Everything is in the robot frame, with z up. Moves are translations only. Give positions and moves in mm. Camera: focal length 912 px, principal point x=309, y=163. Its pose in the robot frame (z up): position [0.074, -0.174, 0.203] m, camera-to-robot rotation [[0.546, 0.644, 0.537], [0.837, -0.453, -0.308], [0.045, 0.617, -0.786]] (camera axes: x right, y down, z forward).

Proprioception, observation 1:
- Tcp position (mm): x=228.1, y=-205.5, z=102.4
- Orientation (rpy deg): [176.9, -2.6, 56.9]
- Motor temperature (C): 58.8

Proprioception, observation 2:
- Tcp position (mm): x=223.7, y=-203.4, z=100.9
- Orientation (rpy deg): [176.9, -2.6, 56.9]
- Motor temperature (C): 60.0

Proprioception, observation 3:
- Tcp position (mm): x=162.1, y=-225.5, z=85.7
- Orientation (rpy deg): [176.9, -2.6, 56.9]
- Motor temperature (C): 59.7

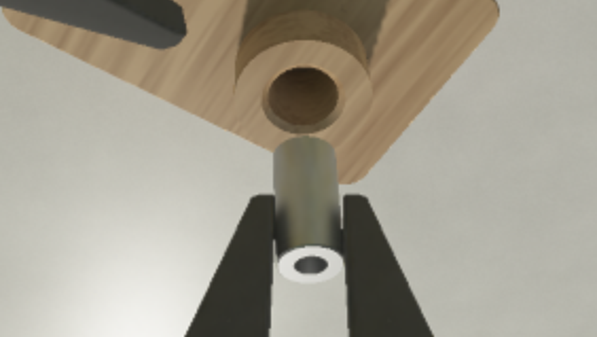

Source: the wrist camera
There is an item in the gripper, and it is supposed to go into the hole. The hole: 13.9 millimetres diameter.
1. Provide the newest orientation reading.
[176.9, -2.6, 56.9]
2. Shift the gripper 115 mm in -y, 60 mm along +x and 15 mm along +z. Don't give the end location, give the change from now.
x=60.0, y=-115.0, z=15.0
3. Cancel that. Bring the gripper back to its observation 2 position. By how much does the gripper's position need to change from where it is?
x=61.6, y=22.1, z=15.2
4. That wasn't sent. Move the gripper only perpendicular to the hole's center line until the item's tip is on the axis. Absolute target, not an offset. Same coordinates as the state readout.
x=161.9, y=-224.7, z=85.7
